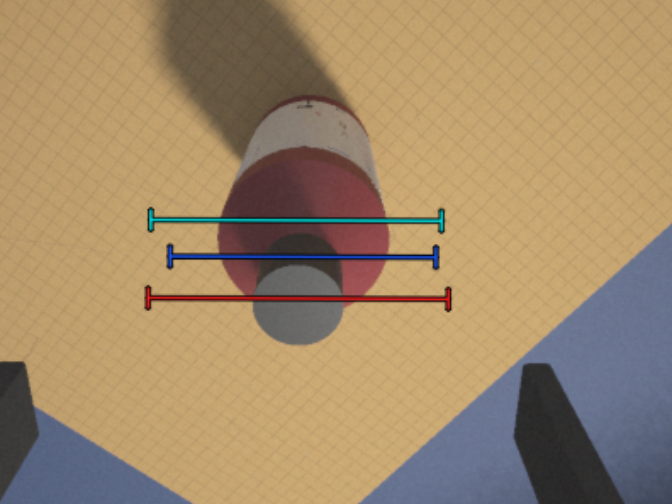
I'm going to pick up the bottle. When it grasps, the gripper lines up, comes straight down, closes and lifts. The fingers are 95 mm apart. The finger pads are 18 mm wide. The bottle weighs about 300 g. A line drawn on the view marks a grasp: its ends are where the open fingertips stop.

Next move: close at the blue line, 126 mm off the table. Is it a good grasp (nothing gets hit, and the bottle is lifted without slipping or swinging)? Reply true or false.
true
